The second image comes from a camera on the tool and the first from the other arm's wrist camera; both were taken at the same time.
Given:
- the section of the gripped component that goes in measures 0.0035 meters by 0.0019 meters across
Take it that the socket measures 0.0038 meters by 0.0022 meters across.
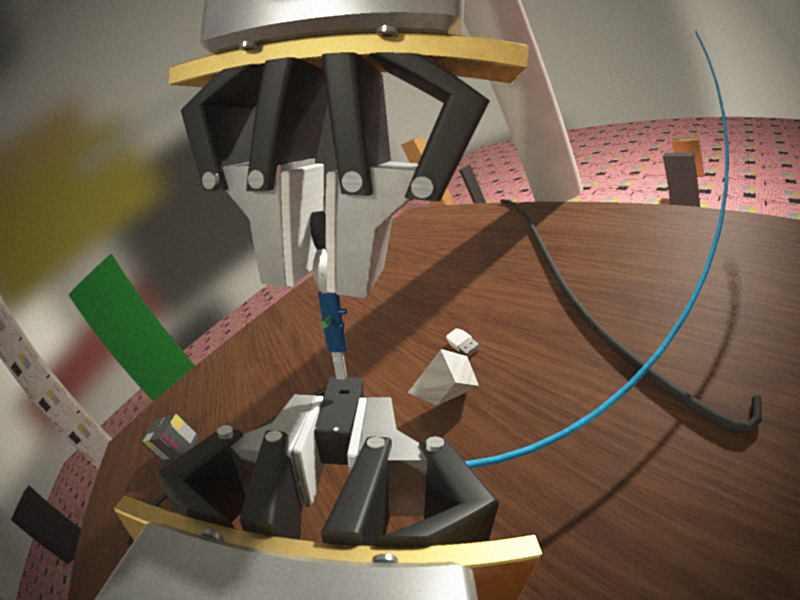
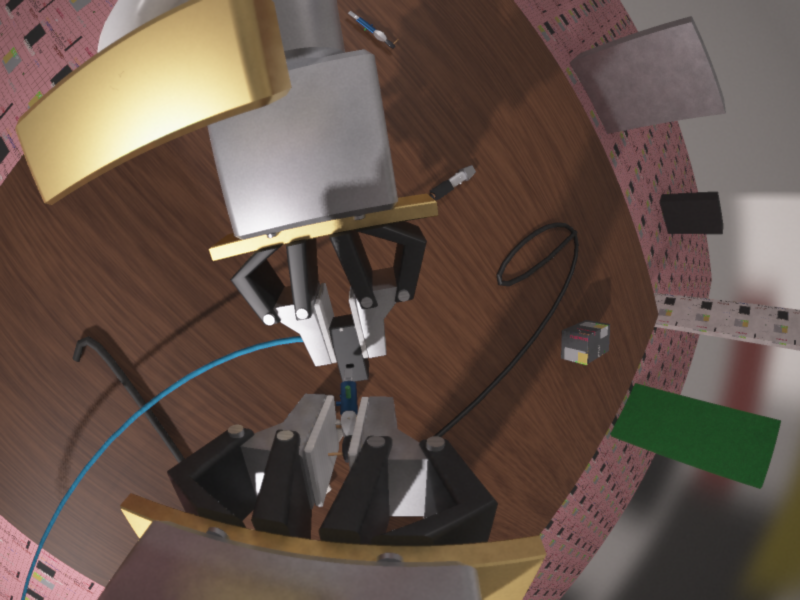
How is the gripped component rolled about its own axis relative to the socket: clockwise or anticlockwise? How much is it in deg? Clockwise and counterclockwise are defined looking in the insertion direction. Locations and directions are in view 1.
Unclear from this view: somewhere between 35 deg clockwise and 2 deg clockwise. I'd look again from closer, or from another side.
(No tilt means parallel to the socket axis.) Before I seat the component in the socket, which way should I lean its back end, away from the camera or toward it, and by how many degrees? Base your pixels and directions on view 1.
Toward the camera, by 5 degrees.
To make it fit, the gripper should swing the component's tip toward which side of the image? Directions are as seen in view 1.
Left
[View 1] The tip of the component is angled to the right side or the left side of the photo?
It is angled to the right side.
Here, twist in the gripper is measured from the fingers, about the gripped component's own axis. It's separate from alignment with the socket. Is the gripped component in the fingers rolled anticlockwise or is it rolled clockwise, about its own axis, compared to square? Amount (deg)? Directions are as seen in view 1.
Unclear from this view: probably between 12 deg clockwise and 21 deg anticlockwise. I'd look again from closer, or from another side.
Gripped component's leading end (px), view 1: [341, 377]
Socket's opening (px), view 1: [344, 391]
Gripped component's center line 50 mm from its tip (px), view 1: [319, 222]
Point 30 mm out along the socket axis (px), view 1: [336, 312]
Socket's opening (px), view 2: [350, 366]
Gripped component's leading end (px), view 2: [348, 370]
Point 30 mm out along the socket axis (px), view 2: [344, 402]
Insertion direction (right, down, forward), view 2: [-0.06, -0.29, 0.96]
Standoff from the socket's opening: 6.9 mm
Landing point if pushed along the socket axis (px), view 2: [349, 363]
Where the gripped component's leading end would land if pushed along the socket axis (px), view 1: [343, 394]
